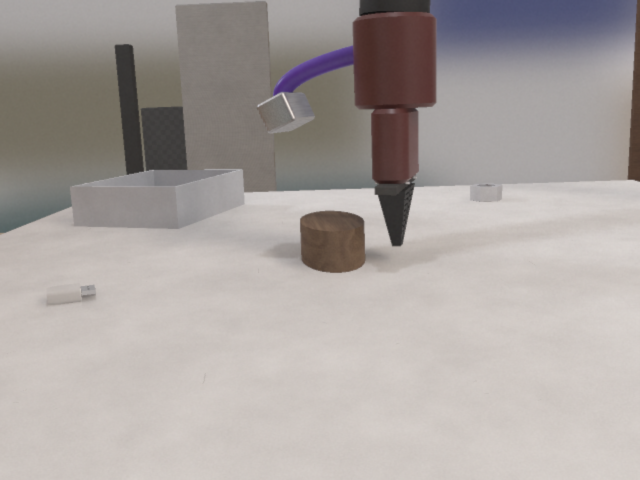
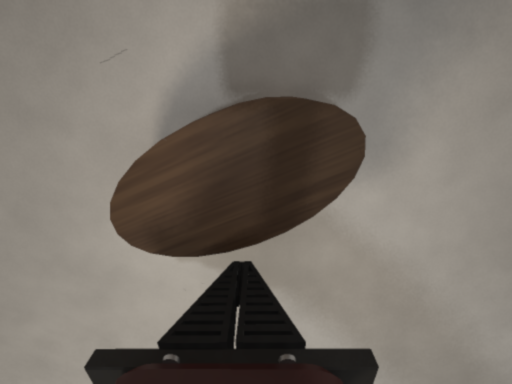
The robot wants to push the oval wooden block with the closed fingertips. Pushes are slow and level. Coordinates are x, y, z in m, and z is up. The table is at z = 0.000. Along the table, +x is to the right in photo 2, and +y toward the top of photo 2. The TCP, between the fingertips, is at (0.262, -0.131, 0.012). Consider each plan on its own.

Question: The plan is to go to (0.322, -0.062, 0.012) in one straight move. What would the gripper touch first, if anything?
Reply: The oval wooden block

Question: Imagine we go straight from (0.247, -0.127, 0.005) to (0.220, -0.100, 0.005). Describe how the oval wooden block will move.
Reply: It slides, and turns clockwise by about 25° (seen from above).

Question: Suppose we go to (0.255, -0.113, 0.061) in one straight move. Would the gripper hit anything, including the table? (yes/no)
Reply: no

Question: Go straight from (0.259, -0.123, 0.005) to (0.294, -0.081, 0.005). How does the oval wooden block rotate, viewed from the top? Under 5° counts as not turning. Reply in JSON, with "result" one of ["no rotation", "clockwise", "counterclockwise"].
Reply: {"result": "counterclockwise"}

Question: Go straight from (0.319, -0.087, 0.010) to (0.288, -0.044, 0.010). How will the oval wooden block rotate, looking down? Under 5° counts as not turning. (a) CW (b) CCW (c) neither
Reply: b

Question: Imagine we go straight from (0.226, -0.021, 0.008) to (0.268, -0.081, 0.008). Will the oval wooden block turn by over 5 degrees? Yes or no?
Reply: Yes

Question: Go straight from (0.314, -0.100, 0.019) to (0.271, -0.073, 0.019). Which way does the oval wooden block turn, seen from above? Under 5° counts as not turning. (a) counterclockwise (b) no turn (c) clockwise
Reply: a

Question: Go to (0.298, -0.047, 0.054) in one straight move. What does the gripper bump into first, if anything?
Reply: The oval wooden block

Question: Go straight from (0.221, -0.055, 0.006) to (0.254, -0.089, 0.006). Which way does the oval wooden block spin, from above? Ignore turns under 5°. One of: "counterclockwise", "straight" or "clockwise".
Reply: counterclockwise

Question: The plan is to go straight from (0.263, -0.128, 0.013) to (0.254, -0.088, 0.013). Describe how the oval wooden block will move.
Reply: It slides, and turns clockwise by about 20° (seen from above).

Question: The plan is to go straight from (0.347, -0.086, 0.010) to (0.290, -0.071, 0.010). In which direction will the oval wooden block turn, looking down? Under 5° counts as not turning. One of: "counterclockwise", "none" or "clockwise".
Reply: counterclockwise
